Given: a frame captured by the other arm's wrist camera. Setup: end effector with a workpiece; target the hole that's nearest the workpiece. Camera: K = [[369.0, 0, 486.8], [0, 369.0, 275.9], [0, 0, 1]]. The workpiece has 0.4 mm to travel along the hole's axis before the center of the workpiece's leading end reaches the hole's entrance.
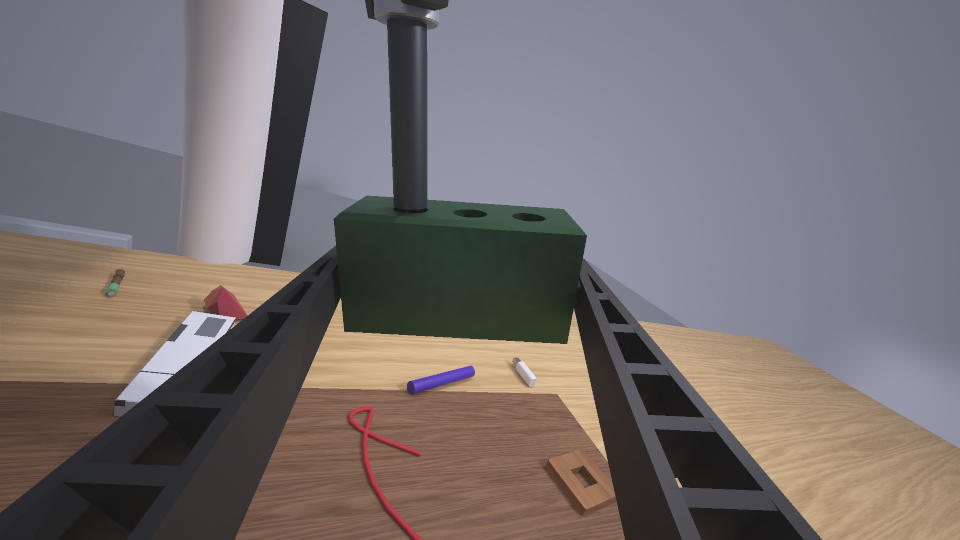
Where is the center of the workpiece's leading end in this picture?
[410, 208]
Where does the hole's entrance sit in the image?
[410, 209]
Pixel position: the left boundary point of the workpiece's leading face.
[396, 207]
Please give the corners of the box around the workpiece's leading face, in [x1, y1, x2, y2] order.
[396, 204, 425, 211]
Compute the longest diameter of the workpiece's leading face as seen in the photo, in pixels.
29 px
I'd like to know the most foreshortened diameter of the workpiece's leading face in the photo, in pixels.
7 px
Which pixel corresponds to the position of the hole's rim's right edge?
[428, 209]
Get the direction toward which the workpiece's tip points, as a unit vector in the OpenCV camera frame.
[-0.06, 0.92, 0.39]
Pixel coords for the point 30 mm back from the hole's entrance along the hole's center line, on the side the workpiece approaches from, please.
[409, 116]
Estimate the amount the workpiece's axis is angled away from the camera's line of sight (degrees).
76.9°
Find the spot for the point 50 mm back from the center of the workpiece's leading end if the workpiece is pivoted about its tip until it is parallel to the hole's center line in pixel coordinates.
[408, 41]
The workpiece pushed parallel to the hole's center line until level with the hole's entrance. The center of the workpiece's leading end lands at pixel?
[410, 209]
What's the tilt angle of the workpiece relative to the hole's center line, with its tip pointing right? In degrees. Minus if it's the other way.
0.4
